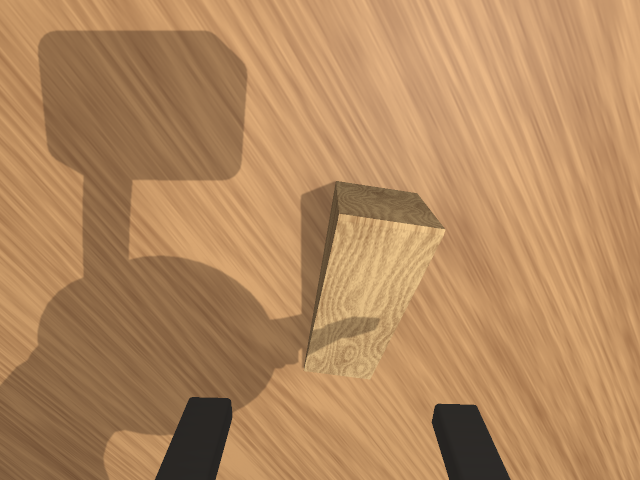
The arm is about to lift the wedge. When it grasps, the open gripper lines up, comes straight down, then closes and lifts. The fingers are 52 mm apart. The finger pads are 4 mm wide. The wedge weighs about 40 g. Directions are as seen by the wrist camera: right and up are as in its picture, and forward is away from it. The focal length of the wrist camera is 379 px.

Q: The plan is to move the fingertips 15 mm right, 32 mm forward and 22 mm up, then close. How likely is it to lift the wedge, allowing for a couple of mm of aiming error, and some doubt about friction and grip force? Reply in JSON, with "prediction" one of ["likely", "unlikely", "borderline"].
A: {"prediction": "unlikely"}
